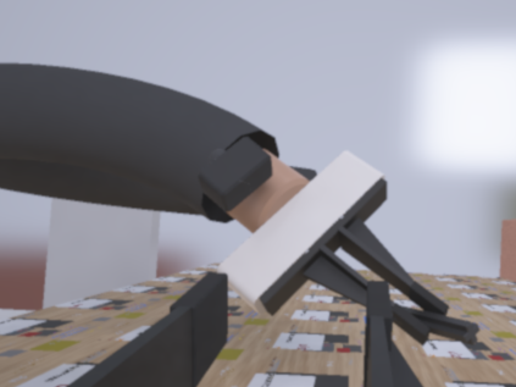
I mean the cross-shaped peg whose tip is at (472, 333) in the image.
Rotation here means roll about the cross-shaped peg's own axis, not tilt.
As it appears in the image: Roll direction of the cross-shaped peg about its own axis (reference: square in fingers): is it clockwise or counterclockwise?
clockwise
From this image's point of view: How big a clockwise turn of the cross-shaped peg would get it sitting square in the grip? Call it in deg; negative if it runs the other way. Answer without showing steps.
-15
